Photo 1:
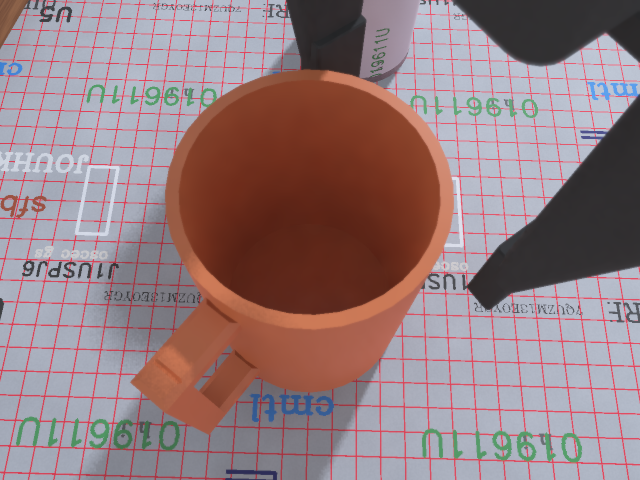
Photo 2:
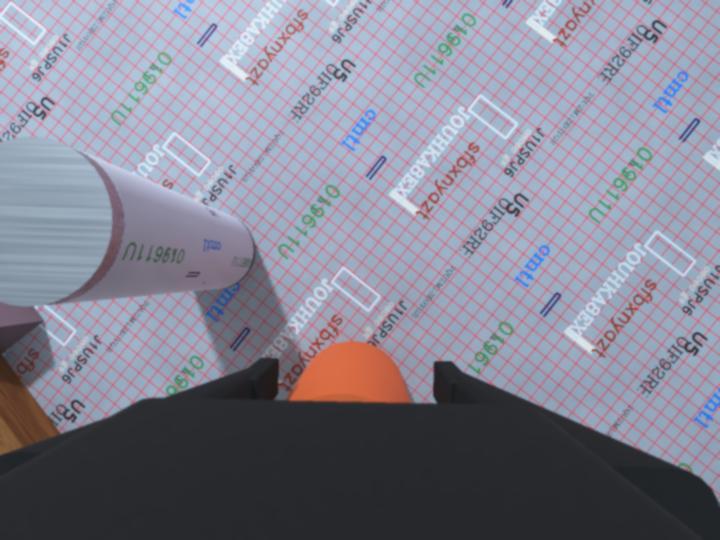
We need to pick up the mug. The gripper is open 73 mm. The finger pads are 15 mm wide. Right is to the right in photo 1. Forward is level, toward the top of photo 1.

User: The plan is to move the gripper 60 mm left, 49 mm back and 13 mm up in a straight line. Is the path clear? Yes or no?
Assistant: No
